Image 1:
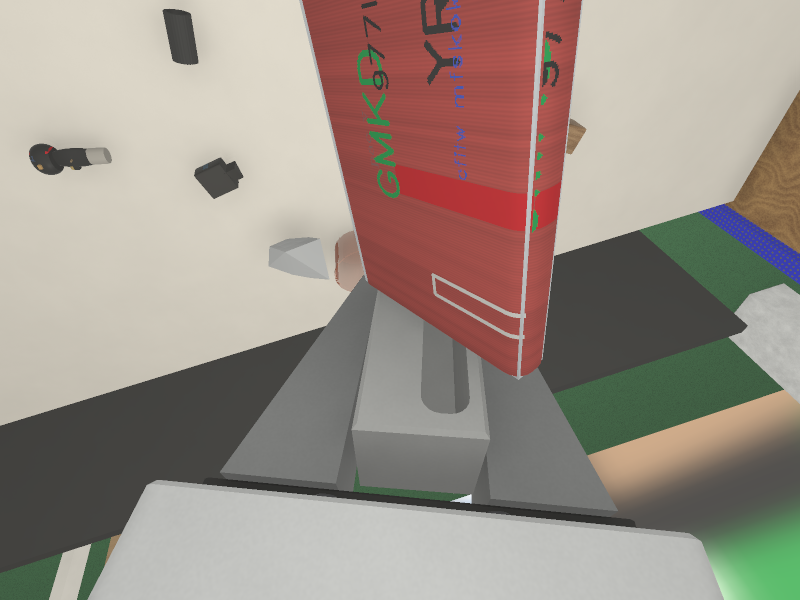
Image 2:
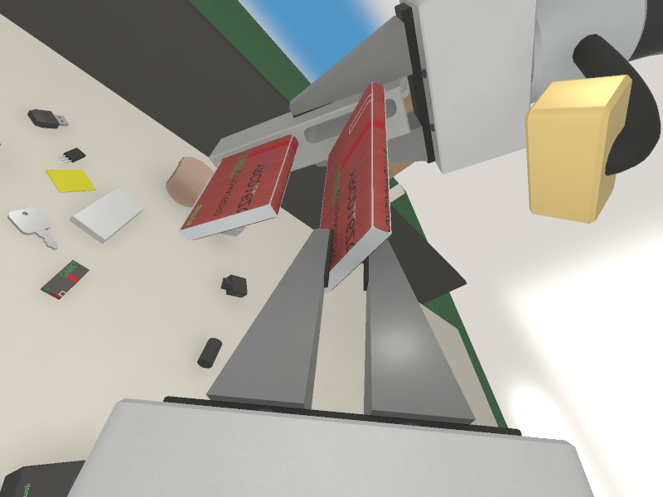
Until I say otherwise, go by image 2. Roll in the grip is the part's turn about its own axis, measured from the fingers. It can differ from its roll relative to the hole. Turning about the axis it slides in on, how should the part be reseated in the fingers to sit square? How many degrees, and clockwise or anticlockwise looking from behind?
25 degrees anticlockwise
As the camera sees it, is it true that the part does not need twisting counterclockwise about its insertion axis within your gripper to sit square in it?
No
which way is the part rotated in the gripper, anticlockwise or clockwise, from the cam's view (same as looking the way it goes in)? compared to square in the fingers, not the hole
clockwise
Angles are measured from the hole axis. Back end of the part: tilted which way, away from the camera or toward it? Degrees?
Away from the camera, 10°
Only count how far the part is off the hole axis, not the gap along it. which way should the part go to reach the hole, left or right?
left
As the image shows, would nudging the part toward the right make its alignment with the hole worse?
Yes
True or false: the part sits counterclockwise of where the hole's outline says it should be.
True.
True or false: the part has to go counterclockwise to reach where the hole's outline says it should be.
False.
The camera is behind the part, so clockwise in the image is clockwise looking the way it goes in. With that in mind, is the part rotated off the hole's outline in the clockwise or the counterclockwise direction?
It's rotated off in the counterclockwise direction.
